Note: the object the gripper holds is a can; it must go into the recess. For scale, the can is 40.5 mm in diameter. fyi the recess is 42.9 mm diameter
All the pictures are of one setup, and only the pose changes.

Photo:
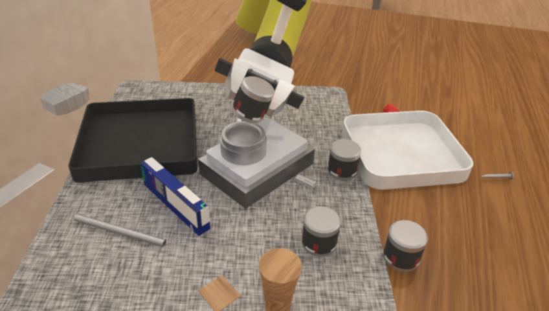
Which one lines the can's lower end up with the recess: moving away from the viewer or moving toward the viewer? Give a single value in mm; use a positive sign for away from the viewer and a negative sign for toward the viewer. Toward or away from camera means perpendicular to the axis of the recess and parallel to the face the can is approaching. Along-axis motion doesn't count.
0

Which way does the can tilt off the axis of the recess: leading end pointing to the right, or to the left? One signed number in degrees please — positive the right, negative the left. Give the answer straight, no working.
-21

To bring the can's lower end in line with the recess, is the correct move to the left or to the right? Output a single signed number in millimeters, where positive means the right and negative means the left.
-4

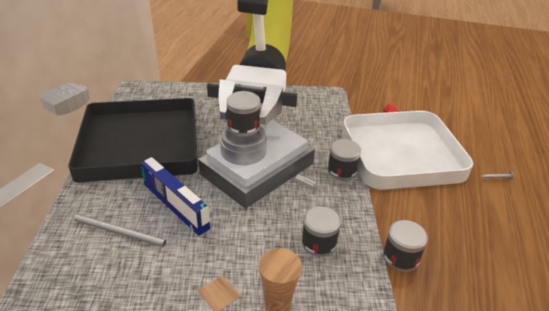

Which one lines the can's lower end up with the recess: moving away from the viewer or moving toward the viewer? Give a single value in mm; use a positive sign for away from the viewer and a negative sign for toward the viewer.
0

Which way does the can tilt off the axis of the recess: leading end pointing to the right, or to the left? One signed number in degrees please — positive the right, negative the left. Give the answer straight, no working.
0

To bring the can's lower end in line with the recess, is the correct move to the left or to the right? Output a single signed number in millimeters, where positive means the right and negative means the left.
0

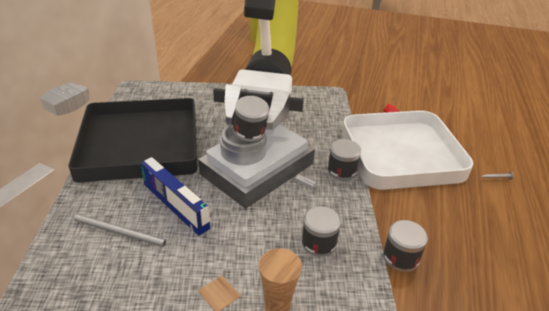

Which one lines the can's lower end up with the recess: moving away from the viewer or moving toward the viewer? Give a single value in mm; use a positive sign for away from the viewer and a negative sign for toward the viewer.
1

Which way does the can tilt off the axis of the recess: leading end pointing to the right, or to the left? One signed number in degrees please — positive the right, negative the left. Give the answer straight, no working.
-6

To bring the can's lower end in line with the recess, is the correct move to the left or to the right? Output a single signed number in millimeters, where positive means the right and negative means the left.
-7

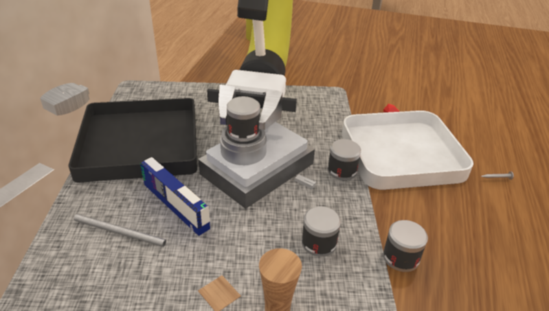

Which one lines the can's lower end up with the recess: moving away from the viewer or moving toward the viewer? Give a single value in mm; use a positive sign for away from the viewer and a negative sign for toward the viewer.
0

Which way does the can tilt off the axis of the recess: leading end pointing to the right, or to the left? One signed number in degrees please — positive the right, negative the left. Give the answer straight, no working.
0

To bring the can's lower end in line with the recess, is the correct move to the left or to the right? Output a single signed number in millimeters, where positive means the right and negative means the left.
0

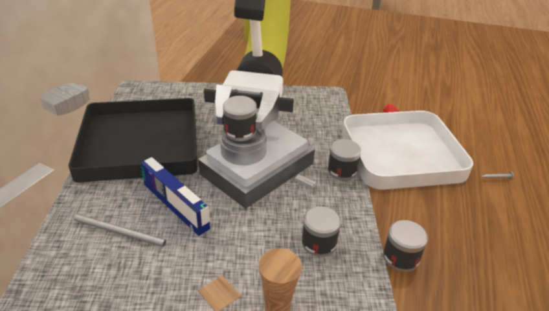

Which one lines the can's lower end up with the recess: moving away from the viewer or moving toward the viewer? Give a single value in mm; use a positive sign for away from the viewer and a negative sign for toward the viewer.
1

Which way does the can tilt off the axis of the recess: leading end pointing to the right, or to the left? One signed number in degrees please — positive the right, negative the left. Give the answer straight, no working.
0

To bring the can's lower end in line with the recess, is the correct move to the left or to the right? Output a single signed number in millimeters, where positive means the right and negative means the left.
4

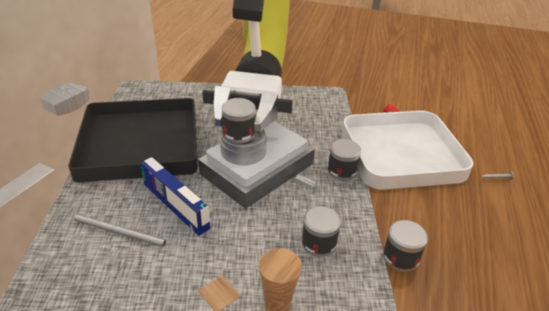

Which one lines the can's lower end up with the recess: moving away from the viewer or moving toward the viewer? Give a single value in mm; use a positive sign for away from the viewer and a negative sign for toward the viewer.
4

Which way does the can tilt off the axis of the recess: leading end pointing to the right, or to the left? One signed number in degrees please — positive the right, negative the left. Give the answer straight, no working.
-1

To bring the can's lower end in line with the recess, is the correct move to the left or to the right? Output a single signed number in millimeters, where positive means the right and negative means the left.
6

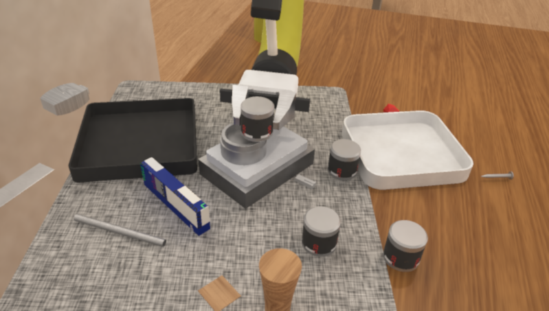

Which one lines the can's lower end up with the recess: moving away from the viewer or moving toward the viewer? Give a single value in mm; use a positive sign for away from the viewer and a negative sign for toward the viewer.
4

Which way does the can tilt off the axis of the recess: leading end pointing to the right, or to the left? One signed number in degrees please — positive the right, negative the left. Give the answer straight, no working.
0

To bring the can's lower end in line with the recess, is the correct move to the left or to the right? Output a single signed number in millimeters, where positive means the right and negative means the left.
-17
